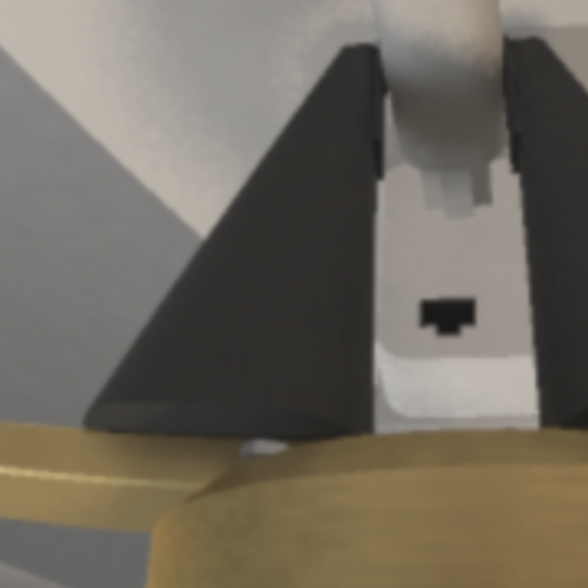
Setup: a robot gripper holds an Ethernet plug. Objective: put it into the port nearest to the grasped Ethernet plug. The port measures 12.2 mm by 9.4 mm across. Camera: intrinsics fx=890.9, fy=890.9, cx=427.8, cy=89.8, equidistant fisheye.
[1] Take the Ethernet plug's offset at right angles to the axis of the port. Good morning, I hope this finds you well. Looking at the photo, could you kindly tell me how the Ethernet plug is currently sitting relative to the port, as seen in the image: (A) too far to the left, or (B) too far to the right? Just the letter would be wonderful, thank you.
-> B
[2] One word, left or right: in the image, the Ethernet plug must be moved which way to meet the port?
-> left
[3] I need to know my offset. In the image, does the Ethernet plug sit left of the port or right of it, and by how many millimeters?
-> Right of it, 3.5 mm
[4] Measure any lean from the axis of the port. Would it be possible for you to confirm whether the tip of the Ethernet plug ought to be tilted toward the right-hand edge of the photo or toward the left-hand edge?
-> It ought to be tilted toward the left-hand edge.
